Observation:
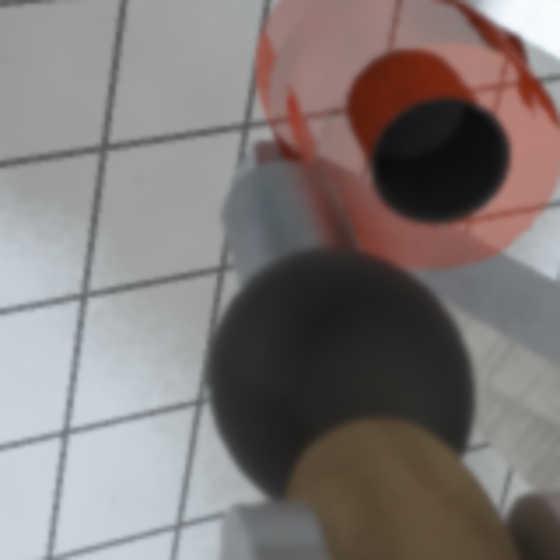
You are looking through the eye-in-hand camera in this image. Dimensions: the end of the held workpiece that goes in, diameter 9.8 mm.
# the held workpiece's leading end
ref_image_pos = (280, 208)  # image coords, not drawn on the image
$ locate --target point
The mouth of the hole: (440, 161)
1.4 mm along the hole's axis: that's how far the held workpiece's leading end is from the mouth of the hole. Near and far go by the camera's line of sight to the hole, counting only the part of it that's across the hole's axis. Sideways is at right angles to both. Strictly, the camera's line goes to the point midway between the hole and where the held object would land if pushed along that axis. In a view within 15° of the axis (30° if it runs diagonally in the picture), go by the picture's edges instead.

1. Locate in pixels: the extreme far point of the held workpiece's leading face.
(302, 250)
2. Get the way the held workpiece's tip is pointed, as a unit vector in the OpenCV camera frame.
[-0.01, -0.48, 0.87]
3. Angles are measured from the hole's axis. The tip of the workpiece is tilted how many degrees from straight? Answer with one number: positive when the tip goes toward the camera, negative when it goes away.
+9°
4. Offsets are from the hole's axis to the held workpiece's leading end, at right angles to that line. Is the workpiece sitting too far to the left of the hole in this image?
Yes
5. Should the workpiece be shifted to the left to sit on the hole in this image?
No
